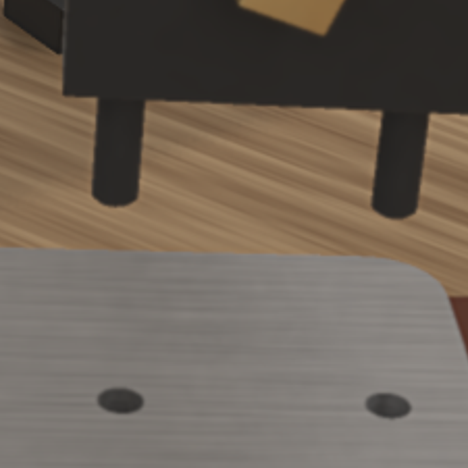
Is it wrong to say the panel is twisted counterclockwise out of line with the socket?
Yes

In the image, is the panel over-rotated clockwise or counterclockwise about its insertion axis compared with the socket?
clockwise

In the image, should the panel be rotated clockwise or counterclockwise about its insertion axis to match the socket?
counterclockwise

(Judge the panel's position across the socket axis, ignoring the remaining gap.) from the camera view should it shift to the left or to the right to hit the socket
to the right

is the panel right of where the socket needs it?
no

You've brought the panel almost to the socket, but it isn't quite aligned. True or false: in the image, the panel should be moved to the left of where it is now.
False
